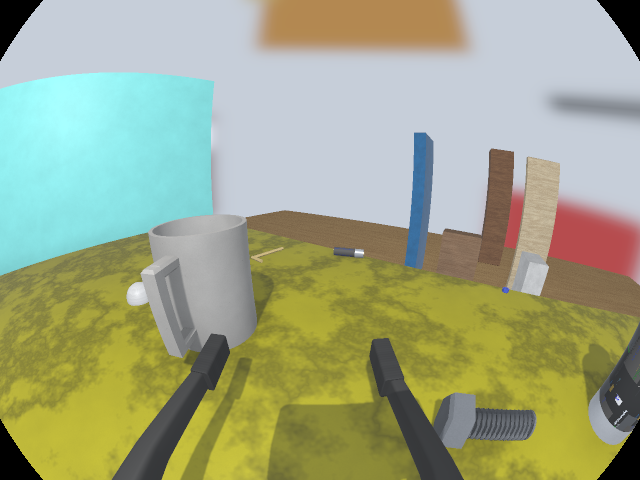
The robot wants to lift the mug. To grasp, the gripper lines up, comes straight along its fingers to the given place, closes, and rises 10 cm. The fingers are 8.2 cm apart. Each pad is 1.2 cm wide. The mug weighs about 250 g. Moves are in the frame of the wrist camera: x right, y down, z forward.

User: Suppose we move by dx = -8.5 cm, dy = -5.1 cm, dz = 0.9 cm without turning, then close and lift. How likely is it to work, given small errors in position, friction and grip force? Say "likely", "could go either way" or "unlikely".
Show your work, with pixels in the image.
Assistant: Open fingertips: [129, 253] and [225, 257]
Their height above the table: 8.7 cm
Way in: clear.
The fingers overlap it by 2.3 cm from their tips.
Width at the pads: 1.2 cm
Once gripped, the pads press on it head-on.
Weight: about 250 g
Center of mass: [203, 288]
The pads can hold that.
Answer: likely

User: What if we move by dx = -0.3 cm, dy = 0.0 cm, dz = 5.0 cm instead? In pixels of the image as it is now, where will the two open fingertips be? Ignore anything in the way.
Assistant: [248, 317] and [352, 319]

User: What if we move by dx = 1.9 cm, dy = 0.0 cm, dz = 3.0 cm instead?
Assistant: [269, 328] and [387, 327]

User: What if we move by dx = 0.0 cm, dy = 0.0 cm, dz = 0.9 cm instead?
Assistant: [233, 338] and [367, 341]

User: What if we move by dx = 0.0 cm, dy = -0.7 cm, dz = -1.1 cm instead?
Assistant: [219, 340] and [375, 344]
